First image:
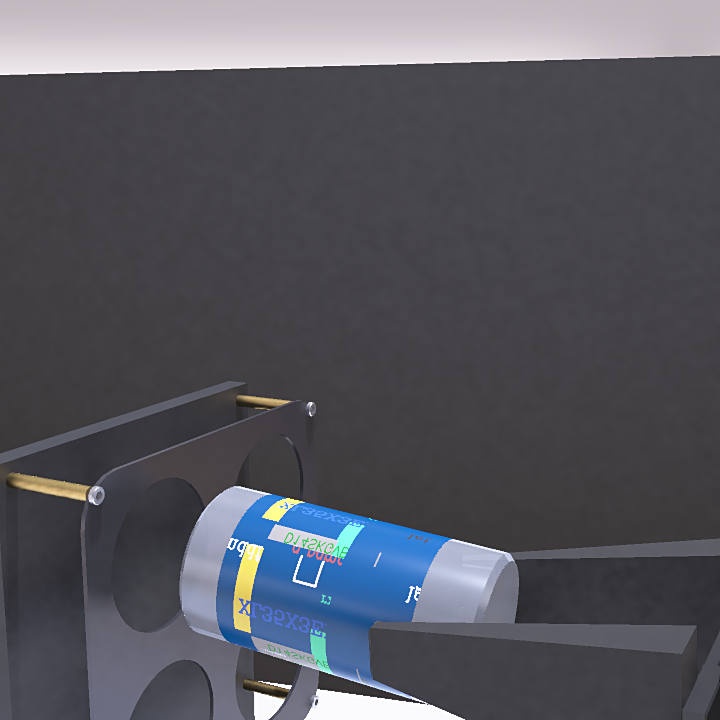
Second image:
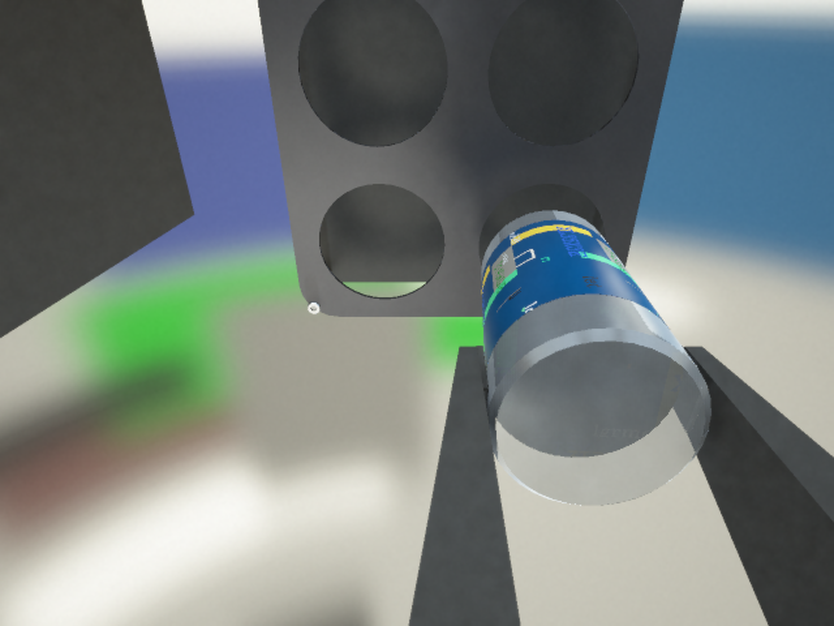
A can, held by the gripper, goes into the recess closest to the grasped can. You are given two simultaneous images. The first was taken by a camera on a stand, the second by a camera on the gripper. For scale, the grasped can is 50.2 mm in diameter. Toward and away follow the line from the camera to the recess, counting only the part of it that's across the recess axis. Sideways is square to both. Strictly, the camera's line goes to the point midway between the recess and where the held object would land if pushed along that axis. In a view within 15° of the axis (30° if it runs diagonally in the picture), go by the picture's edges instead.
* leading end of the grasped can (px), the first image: (217, 557)
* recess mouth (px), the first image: (162, 554)
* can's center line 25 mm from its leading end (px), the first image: (282, 576)
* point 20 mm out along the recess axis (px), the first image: (210, 564)
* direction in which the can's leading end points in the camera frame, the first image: [-0.91, -0.17, 0.37]
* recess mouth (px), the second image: (541, 245)
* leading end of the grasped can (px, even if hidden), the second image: (544, 271)
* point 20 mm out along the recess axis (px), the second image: (550, 266)
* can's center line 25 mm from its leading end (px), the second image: (553, 297)
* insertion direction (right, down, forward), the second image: [0.00, -0.53, 0.85]
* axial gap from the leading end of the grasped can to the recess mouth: 2.11 cm
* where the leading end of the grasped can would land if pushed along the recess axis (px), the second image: (535, 248)
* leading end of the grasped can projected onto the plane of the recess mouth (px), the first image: (166, 547)
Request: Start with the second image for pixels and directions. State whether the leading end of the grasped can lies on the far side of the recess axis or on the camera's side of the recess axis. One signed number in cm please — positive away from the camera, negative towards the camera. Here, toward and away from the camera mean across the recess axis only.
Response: 0.05
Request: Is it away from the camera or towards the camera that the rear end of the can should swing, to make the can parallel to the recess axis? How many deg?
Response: 7 degrees away
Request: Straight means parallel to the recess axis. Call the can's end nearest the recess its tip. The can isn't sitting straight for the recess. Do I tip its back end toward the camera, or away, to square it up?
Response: Away
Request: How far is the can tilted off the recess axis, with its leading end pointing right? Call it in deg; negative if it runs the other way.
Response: 1
